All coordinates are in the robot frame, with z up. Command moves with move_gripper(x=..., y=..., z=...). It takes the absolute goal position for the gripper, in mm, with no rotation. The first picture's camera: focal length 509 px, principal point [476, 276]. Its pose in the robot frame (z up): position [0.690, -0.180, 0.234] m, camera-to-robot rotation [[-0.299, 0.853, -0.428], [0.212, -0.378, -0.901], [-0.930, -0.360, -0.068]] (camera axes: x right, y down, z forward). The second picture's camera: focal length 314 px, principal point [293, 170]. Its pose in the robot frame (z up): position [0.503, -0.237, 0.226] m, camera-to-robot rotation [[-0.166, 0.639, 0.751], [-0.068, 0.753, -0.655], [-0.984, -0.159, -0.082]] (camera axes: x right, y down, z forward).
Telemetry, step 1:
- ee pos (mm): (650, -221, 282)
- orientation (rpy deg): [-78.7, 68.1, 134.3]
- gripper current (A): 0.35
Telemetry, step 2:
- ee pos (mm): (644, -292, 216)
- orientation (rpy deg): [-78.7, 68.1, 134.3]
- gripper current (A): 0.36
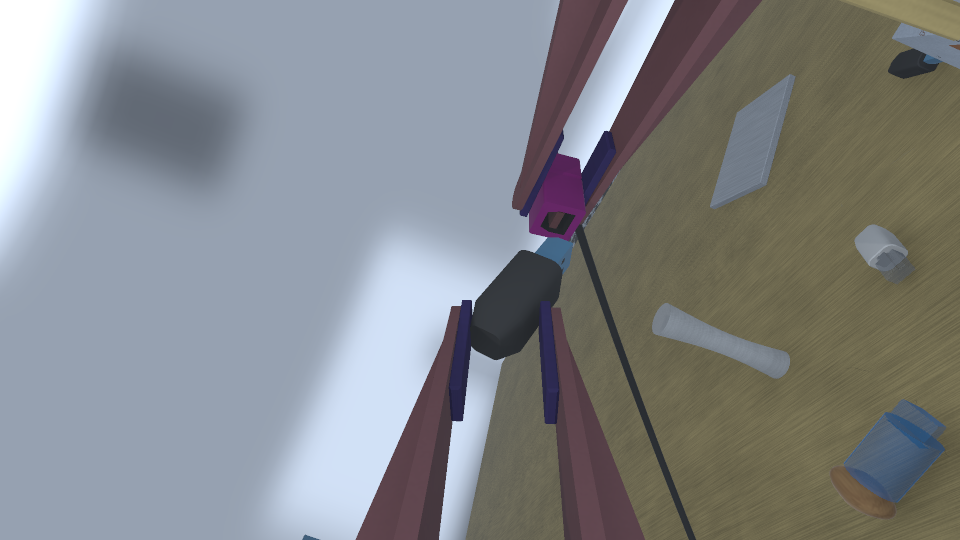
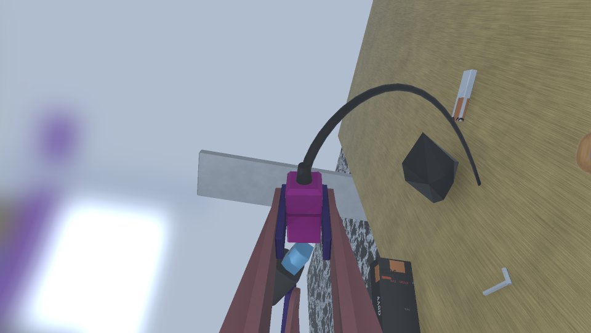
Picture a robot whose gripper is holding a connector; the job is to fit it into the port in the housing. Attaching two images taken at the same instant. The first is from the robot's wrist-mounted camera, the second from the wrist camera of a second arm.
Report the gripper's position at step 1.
(650, -221, 282)
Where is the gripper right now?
(644, -292, 216)
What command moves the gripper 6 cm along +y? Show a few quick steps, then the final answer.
Now at (644, -292, 216)
Move by (0, 60, 0)
x: 644 + 0 = 644
y: -292 + 60 = -232
z: 216 + 0 = 216
Answer: move_gripper(x=644, y=-232, z=216)
